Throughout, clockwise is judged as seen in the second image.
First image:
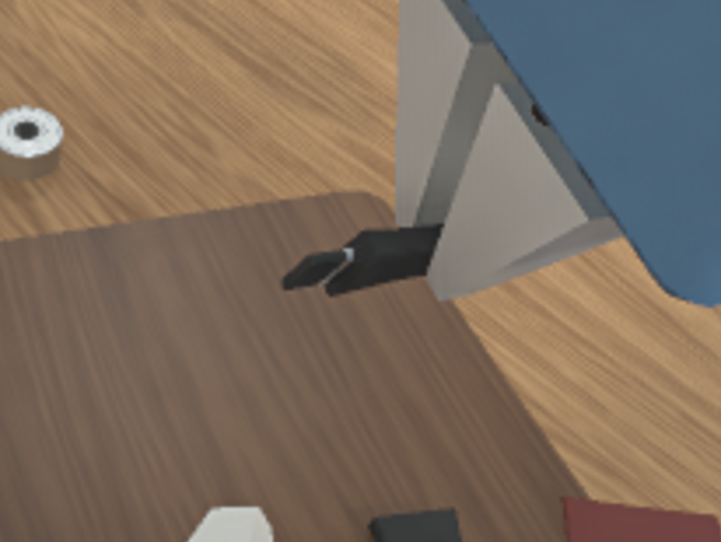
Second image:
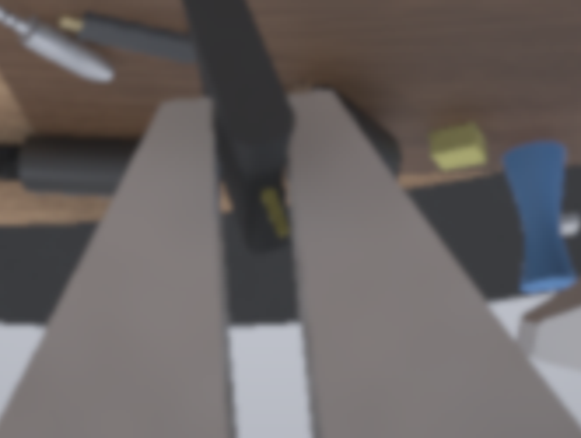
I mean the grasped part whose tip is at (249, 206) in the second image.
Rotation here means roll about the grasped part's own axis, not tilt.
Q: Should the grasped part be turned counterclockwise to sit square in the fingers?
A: no
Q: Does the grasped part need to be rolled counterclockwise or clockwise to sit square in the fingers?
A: clockwise
